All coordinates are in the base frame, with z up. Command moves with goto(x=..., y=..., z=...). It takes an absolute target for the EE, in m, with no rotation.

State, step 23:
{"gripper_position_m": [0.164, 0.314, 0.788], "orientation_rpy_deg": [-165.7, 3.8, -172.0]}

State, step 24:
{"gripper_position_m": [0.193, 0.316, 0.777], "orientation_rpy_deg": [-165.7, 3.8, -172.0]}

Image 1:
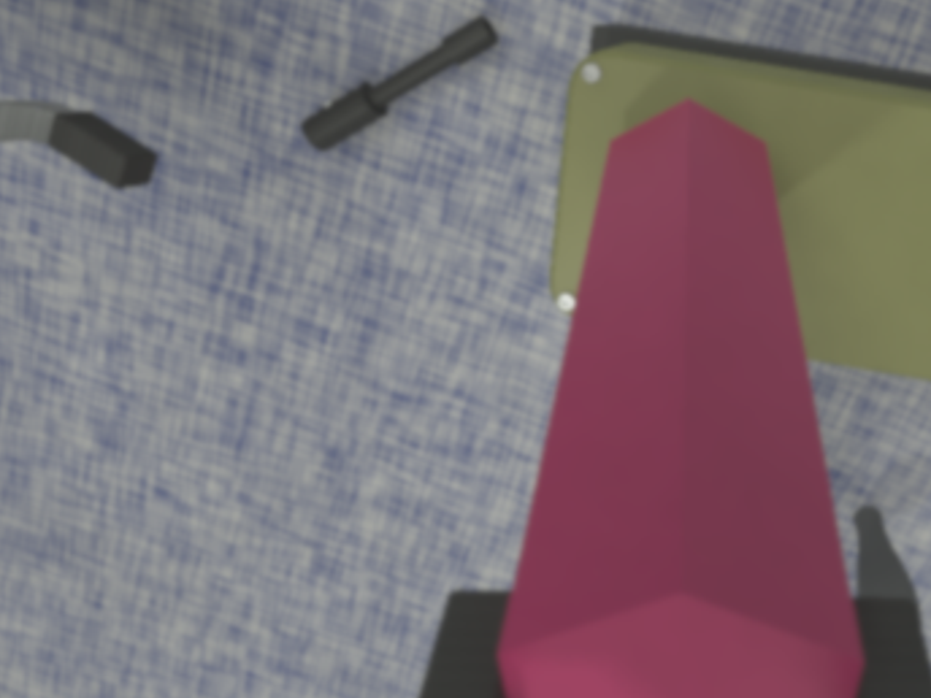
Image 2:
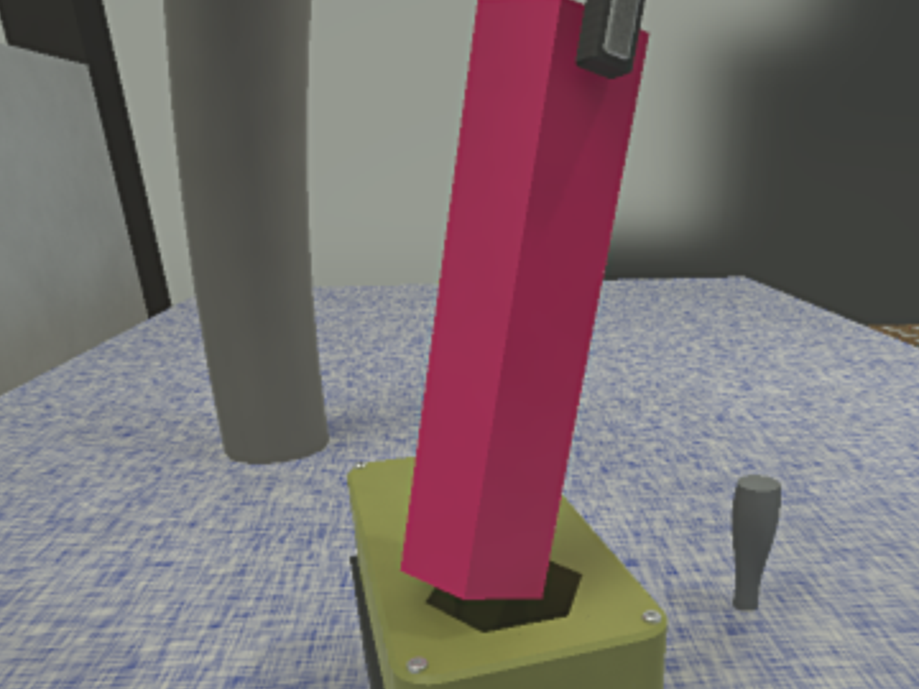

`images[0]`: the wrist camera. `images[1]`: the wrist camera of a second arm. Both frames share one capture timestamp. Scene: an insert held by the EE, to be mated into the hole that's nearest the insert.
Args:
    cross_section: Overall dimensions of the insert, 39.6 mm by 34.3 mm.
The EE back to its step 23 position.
goto(x=0.164, y=0.314, z=0.788)
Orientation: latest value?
[-165.7, 3.8, -172.0]
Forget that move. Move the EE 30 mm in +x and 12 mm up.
goto(x=0.223, y=0.316, z=0.789)
